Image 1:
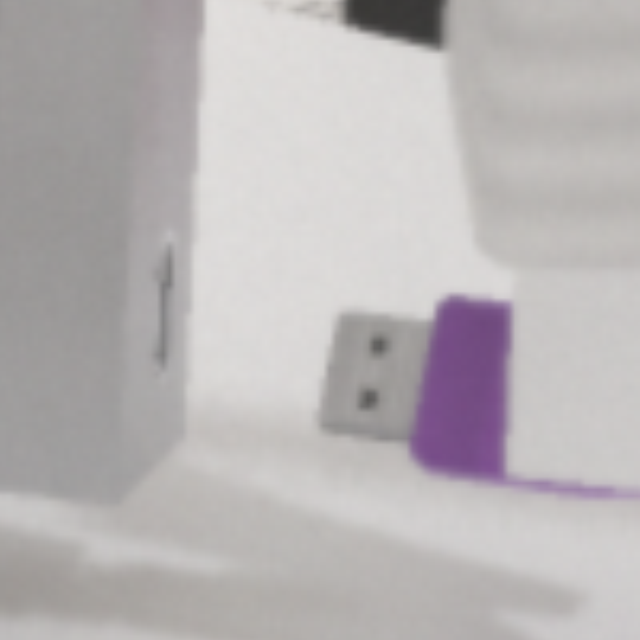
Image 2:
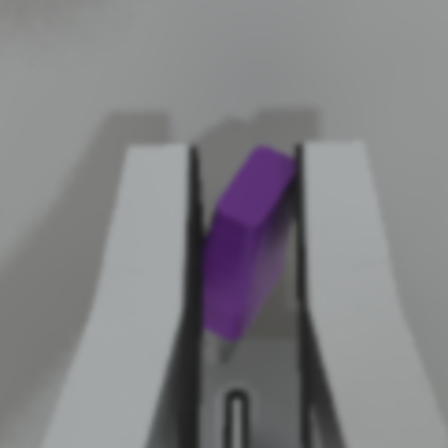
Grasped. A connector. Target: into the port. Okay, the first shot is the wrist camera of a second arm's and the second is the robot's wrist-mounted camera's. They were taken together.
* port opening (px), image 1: [164, 307]
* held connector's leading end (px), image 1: [331, 370]
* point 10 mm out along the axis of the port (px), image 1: [312, 322]
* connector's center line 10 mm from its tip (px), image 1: [477, 390]
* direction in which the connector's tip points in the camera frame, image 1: [-0.92, -0.09, 0.38]
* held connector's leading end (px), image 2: [230, 336]
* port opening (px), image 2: [236, 422]
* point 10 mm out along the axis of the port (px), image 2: [232, 369]
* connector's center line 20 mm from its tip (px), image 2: [252, 212]
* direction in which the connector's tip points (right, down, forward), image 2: [-0.11, 0.71, 0.70]
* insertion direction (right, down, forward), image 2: [0.04, 0.72, 0.70]
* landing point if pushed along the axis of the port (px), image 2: [234, 397]
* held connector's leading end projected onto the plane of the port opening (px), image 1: [163, 353]
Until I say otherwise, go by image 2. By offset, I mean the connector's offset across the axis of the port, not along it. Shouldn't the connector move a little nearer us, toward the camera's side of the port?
Yes
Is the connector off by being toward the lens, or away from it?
Away from the lens, 3 mm.
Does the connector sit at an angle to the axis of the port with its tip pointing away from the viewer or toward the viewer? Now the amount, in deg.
away, 1°
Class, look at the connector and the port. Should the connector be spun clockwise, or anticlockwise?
anticlockwise
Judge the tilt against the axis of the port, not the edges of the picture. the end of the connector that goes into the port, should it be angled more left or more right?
right
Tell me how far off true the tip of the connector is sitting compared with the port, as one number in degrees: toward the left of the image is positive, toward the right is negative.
8°
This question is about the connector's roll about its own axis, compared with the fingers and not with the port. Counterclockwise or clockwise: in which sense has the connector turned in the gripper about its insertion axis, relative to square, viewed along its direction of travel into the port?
Clockwise
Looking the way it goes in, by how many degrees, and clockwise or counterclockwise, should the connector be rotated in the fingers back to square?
It should be rotated 26° counterclockwise back to square.
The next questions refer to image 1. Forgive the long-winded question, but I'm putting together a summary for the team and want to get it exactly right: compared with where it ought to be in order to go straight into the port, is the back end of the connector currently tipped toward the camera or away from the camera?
Toward
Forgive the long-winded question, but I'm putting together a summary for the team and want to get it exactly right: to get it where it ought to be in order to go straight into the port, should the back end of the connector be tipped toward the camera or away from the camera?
Away
